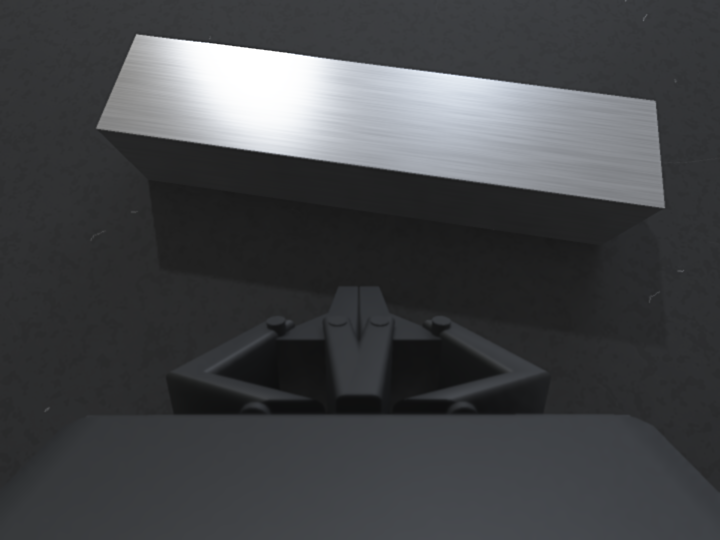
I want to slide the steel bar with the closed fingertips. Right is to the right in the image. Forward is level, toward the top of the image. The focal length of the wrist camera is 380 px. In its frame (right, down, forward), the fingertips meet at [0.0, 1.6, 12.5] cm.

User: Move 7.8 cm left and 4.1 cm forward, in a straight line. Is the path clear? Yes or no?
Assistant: Yes
